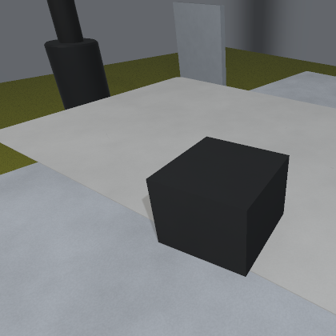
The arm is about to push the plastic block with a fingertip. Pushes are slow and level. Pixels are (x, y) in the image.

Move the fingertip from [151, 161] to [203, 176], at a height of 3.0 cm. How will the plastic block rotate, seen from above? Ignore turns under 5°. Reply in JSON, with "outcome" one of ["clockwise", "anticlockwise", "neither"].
{"outcome": "neither"}
